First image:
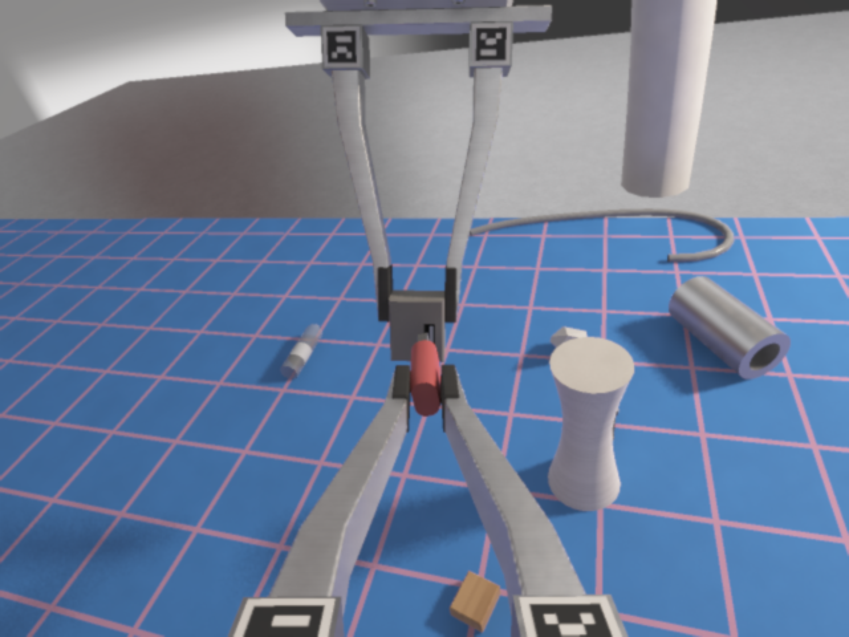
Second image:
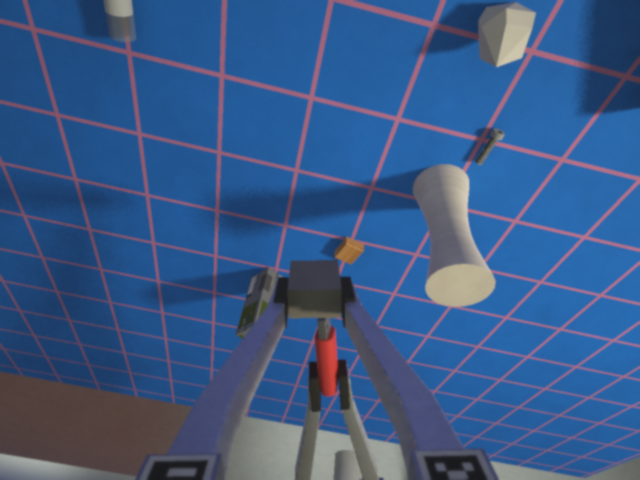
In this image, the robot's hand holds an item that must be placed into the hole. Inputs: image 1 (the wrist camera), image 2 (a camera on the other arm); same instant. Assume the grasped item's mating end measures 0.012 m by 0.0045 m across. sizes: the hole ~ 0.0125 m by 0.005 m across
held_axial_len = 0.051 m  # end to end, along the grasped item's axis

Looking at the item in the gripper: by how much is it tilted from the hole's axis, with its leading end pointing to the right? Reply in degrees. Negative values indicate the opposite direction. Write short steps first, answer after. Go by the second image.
Leading end at (323, 314)
50 mm back along its center line: (329, 386)
If it were straight, that would be at (323, 387)
The difference has a component of 5.9 px to the right
At about 1.74 px/mm, that's 5.9 / 1.74 = 3.4 mm
Its tail end leans asin(3.4 / 50) = 4° that way, so its leading end points to the left
=> -4
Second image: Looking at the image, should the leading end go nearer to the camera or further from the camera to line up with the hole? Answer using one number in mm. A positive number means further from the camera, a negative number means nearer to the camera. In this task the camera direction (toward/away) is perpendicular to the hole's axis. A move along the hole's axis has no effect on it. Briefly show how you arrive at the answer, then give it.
The second image: leading end at (323, 314), hole at (325, 299)
The first image: leading end at (425, 346), hole at (429, 336)
Let g be the gap along the axis, d the offset away from the second image's camera, and s the offset to the right in the second image
s ≈ -1.2 mm
In the second image it looks 7.7 mm out along the axis: 0.84 g - 0.54 d = 7.7
In the first image it looks 4.4 mm out along the axis: 0.35 g + 0.92 d - 0.18 s = 4.4
Solving: g = 9.7 mm, d = 0.9 mm
=> -0.9
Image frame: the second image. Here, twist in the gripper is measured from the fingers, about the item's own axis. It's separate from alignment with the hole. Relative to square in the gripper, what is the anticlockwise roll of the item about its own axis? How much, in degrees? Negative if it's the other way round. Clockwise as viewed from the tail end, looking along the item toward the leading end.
12
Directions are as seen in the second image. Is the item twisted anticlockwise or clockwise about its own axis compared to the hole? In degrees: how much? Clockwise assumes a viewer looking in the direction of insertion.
Anticlockwise, 12°
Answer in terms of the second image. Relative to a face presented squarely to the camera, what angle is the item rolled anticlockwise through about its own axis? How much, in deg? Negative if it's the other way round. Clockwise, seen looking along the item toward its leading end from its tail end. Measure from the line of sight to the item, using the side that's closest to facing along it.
13
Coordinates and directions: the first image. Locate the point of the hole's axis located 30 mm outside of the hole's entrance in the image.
(424, 362)
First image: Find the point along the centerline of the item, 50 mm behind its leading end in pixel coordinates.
(425, 398)
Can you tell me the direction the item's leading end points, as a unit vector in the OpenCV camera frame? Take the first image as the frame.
[0.00, -0.31, 0.95]
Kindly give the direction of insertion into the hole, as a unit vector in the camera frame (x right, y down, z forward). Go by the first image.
[0.07, -0.31, 0.95]
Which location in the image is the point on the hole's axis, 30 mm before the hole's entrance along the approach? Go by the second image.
(325, 346)
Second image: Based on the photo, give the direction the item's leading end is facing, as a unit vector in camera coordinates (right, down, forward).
[-0.07, -0.91, -0.40]
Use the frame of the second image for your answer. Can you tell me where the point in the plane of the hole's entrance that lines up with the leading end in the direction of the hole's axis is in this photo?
(323, 298)
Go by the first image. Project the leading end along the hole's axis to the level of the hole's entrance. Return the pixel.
(426, 338)
